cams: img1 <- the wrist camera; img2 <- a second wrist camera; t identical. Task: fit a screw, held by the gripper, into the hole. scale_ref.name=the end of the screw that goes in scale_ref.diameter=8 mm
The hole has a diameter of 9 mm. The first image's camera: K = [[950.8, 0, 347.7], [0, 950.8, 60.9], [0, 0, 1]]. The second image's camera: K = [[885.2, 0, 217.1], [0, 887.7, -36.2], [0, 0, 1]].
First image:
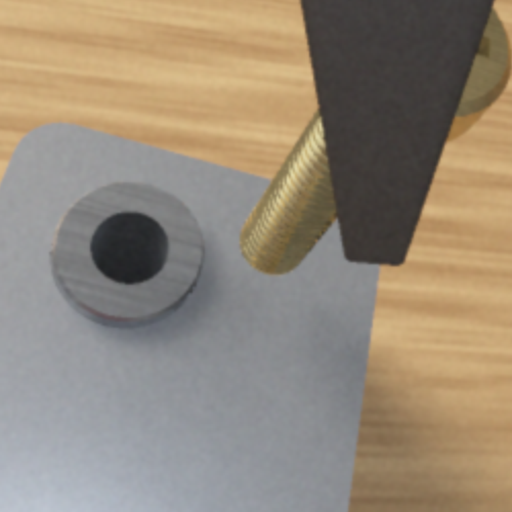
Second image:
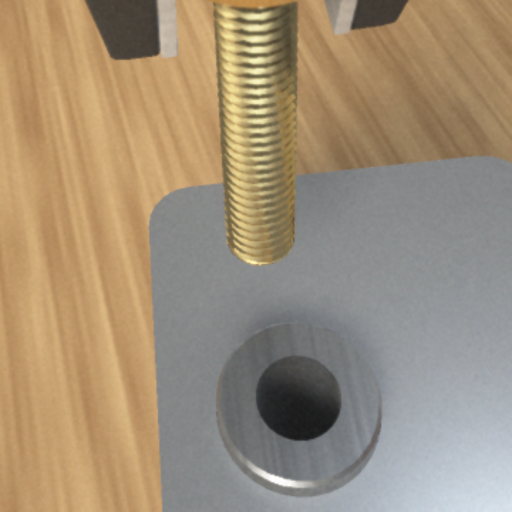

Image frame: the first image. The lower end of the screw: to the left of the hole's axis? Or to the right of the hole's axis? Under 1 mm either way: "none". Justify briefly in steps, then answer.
Tip at (271, 244), hole at (130, 247)
Gap along the axis ≈ 6.6 mm
Pushed straight in, it lands at (258, 266)
Its miss has a component of 125.5 px right
Scale that way ≈ 8.52 px/mm
Offset = 125.5 / 8.52 = 14.7 mm
Final answer: Right
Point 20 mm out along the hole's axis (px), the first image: (153, 167)
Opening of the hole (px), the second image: (298, 396)
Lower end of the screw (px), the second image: (260, 238)
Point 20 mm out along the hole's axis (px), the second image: (302, 287)
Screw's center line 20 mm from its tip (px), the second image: (257, 109)
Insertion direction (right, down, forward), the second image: [0.04, 0.79, 0.61]
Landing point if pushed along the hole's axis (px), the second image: (261, 272)
